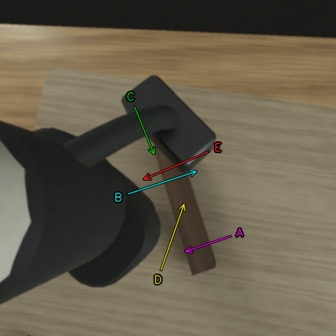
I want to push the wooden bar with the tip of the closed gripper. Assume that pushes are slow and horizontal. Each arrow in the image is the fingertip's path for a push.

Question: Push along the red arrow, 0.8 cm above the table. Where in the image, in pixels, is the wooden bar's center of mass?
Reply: [184, 205]

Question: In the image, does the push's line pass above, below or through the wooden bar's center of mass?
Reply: Above it

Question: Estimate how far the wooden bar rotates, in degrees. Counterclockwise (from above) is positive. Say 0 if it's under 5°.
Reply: 42
